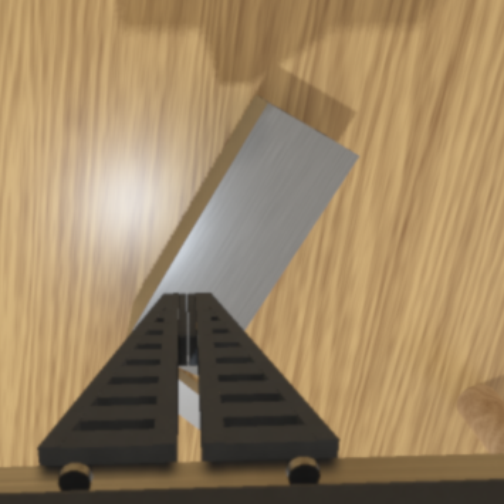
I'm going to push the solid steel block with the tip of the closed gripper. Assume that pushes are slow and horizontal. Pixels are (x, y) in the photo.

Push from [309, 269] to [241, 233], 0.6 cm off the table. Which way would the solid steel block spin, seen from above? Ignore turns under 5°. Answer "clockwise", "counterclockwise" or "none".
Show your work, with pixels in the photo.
In the photo, it goes mostly left.
The center of mass is at [233, 237]. Projected to the push's height, it's at [231, 228].
The push's line passes through the center of mass.
Pushing left, through the center of mass, slides it with almost no turn.
Answer: none
